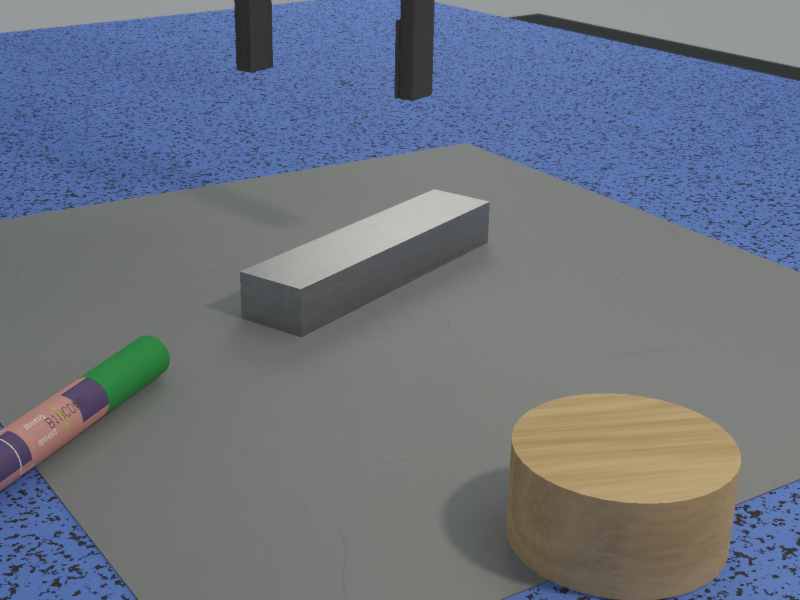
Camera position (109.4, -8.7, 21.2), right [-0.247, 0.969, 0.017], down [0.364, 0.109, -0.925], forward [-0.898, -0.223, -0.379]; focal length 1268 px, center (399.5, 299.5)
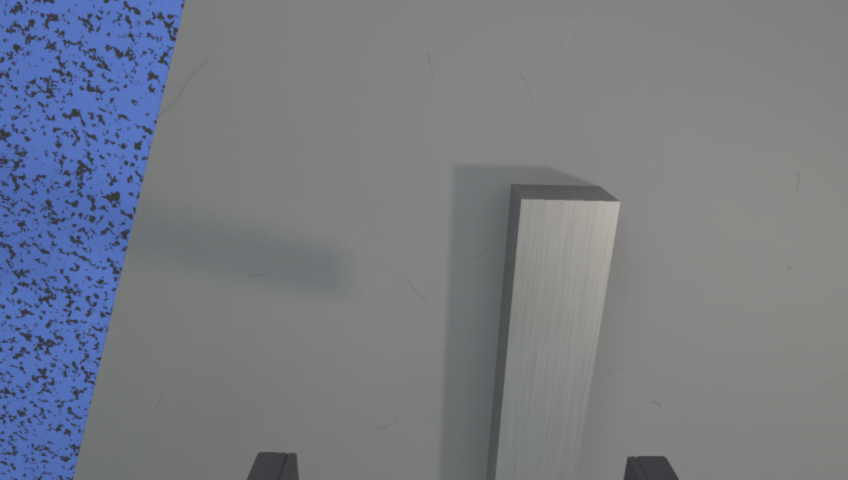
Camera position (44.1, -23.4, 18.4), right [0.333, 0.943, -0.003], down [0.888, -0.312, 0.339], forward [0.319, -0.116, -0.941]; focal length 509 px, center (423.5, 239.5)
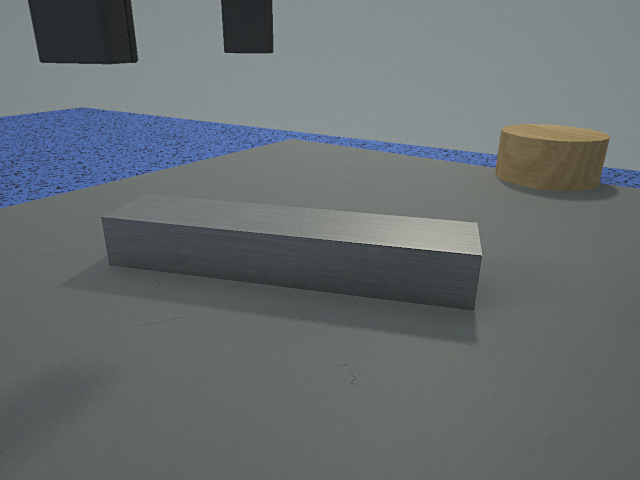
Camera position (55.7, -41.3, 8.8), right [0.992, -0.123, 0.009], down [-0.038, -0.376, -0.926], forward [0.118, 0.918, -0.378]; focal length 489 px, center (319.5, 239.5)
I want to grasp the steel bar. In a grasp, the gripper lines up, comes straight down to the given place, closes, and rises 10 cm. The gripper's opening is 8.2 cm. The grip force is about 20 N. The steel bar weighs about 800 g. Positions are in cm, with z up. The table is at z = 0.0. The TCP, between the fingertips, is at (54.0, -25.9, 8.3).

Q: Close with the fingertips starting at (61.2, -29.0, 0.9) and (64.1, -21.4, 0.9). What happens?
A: It swings in the fingers, since they grip too far from its center of mass.
